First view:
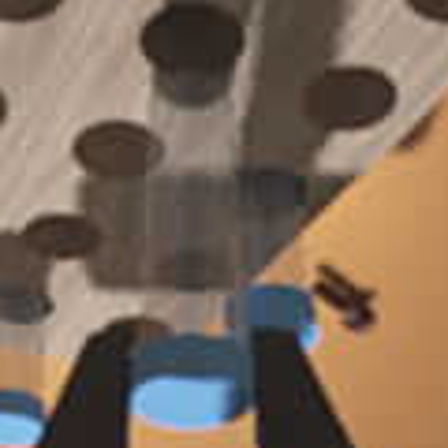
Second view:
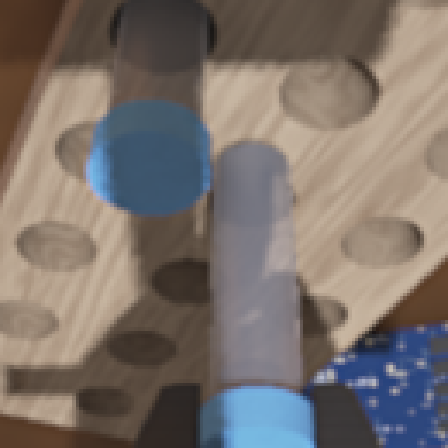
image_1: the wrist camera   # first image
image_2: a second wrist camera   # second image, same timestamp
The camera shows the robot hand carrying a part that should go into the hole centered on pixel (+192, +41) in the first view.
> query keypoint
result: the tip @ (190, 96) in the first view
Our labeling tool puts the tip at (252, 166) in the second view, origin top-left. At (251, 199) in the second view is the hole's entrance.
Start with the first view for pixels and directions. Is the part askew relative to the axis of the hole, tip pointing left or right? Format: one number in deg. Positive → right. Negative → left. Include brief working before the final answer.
Tip at (190, 96)
50 mm back along its center line: (192, 356)
If it were straight, that would be at (194, 357)
The difference has a component of 2.0 px left
At about 7.14 px/mm, that's 2.0 / 7.14 = 0.3 mm
Its tail end leans asin(0.3 / 50) = 0° that way
Answer: 0
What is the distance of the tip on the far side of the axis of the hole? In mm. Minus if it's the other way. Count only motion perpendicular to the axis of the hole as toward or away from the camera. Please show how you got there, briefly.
The first view: tip at (190, 96), hole at (192, 41)
The second view: tip at (252, 166), hole at (251, 199)
Let g be the gap along the axis, d the offset away from the first view's camera, and s the offset to the right in the first view
s ≈ -0.4 mm
In the first view it looks 9.5 mm out along the axis: 0.68 g + 0.73 d = 9.5
In the second view it looks -6.2 mm out along the axis: 0.75 g - 0.67 d + 0.01 s = -6.2
Solving: g = 1.8 mm, d = 11.3 mm
Answer: 11.3
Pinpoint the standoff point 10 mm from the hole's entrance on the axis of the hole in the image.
(193, 84)
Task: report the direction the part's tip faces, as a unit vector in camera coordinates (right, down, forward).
[0.01, -0.86, 0.51]
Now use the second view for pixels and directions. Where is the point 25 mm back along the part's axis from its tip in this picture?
(254, 274)
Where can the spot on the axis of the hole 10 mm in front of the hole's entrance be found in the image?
(251, 239)
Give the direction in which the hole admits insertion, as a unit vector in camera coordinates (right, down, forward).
[0.00, -0.87, 0.50]
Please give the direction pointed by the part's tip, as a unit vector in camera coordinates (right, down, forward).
[-0.01, -0.87, 0.49]
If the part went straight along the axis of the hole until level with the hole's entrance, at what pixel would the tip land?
(252, 159)
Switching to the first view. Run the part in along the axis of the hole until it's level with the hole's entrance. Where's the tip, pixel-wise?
(190, 89)
